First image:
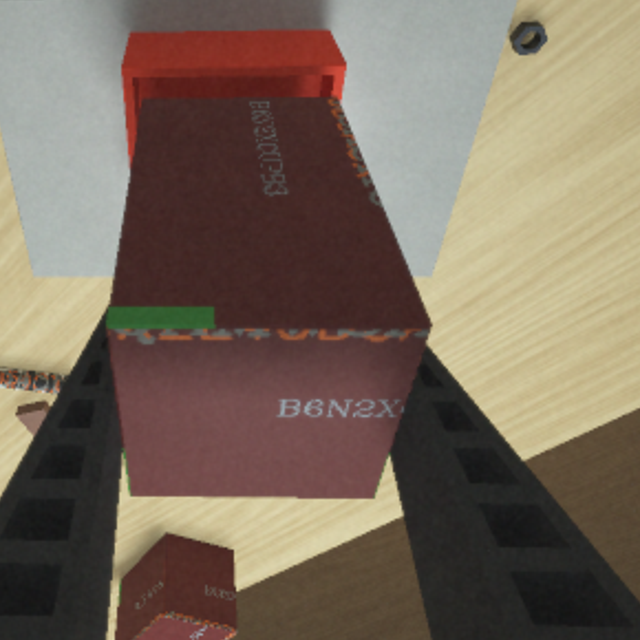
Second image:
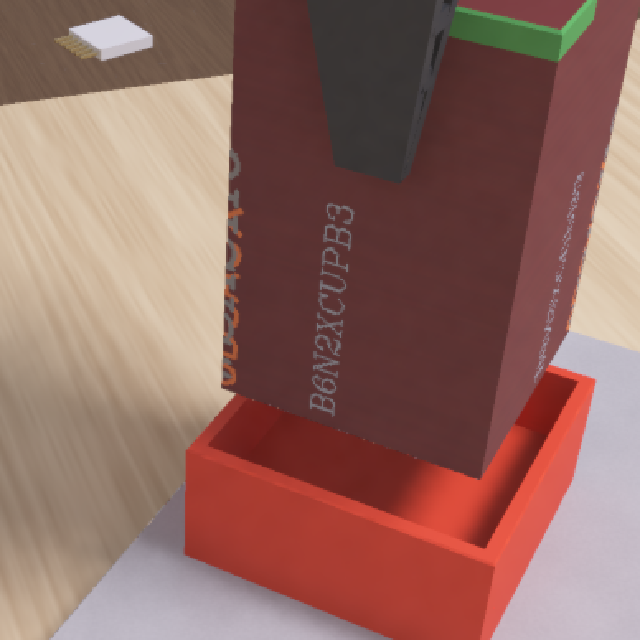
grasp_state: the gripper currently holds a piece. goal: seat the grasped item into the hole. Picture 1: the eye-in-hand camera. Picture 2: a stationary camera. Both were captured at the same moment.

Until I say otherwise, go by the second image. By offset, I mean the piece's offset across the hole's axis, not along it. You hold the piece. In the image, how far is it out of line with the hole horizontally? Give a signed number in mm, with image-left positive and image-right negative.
+1.2 mm
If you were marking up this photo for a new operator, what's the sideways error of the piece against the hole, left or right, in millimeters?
Left, 1.2 mm
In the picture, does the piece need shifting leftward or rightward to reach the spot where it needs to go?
It needs shifting rightward.
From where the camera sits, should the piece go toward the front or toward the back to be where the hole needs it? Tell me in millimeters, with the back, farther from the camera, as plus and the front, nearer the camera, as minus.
-1.6 mm
